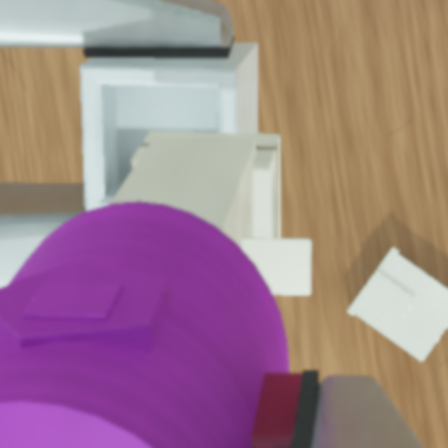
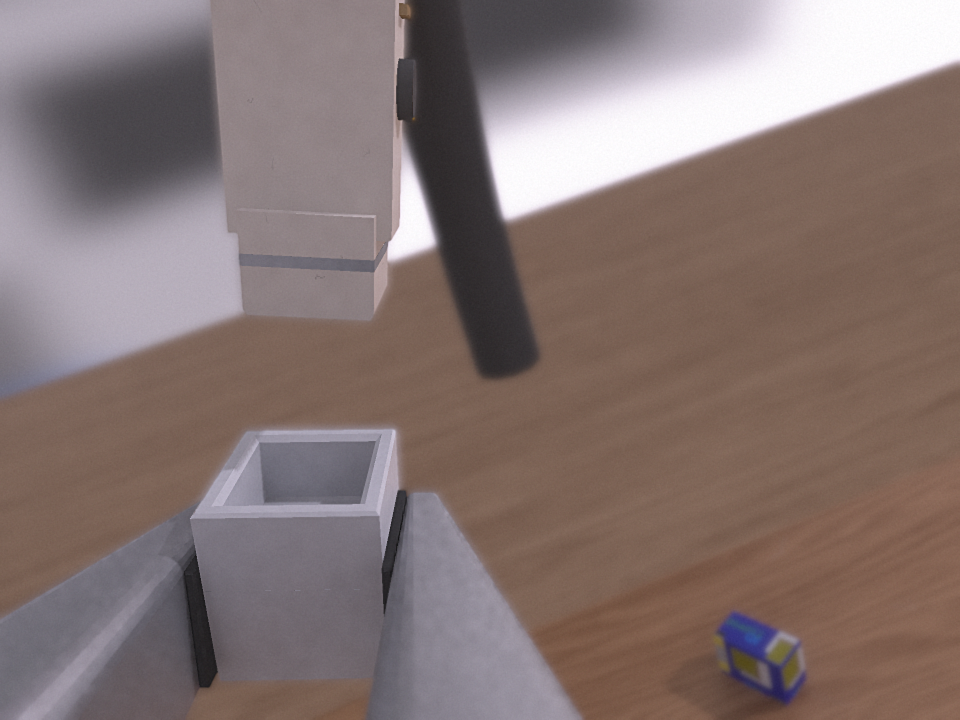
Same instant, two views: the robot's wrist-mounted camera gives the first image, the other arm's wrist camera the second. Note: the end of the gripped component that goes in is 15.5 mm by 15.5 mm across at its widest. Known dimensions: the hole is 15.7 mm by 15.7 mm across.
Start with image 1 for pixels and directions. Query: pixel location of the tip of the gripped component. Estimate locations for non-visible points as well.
(217, 191)
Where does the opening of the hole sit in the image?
(159, 143)
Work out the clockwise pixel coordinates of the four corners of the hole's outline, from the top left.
(99, 85), (216, 88), (218, 200), (103, 197)
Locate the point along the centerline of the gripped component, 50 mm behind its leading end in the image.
(140, 375)
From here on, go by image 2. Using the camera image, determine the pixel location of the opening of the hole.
(304, 466)
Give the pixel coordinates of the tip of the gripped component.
(321, 301)
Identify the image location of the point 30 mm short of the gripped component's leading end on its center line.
(315, 48)
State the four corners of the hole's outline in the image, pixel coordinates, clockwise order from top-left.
(258, 437), (375, 436), (359, 500), (220, 502)
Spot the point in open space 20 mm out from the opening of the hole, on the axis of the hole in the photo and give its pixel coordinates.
(288, 312)
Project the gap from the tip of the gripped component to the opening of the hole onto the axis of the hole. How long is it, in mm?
18 mm
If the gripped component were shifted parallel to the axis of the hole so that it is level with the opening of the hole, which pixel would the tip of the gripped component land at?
(332, 427)
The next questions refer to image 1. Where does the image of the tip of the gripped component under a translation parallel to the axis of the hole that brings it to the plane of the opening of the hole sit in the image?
(237, 156)
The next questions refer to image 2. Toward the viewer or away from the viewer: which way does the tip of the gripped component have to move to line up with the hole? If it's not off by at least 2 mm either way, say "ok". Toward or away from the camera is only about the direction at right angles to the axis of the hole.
toward
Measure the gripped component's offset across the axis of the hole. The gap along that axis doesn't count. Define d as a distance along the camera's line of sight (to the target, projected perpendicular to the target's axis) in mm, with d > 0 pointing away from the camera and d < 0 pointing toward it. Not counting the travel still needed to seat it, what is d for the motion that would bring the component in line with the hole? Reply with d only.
-10
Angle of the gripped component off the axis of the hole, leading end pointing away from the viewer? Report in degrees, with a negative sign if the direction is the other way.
0
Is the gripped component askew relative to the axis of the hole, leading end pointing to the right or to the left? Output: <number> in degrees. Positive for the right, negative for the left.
-4
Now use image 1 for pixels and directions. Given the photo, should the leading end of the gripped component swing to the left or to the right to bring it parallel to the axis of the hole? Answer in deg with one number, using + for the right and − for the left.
1
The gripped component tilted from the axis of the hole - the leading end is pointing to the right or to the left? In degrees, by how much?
left, 1 degree
